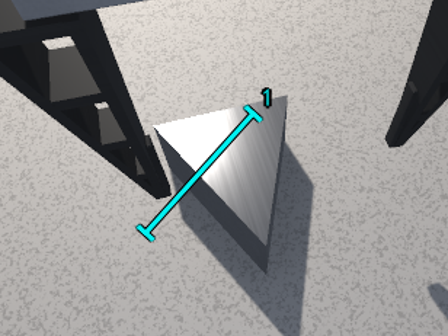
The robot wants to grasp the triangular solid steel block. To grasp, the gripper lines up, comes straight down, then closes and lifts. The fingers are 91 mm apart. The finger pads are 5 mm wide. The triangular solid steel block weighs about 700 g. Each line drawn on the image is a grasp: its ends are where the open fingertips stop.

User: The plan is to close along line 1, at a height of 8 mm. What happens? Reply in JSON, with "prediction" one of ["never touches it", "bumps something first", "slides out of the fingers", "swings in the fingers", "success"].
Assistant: {"prediction": "slides out of the fingers"}
